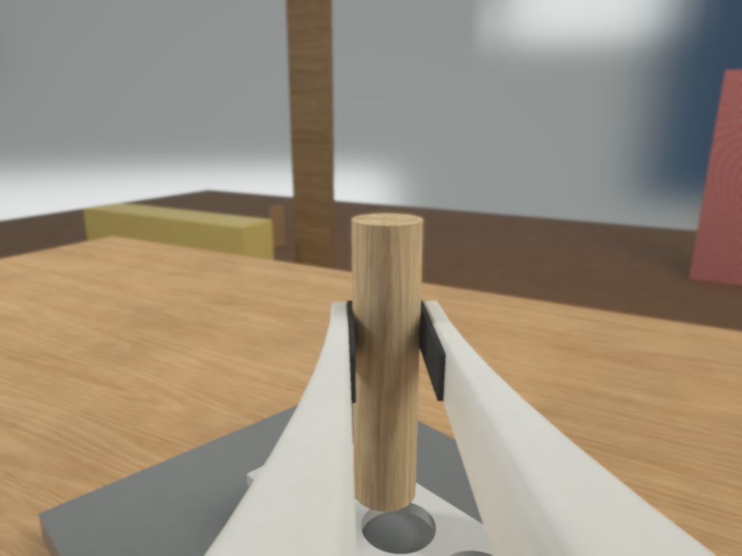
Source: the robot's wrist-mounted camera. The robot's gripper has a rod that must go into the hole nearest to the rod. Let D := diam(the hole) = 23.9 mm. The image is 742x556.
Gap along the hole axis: 12.9 mm
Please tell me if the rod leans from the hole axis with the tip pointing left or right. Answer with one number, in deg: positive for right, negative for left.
0
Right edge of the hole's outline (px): (436, 527)
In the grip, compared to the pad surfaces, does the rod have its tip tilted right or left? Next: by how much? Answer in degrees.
0°
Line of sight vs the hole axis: 50°
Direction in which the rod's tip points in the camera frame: [0.00, 0.96, 0.27]
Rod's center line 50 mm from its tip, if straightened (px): (386, 342)
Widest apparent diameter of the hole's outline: 75 px
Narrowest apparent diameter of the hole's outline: 53 px
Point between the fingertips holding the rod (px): (384, 319)
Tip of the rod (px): (384, 490)
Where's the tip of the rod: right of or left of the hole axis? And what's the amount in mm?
Left, 4.5 mm
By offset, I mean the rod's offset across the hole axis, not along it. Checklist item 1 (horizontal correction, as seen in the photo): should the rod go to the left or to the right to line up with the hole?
Right
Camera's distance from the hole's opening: 19.2 cm
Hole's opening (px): (398, 525)
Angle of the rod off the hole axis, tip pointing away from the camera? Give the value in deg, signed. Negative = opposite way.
0
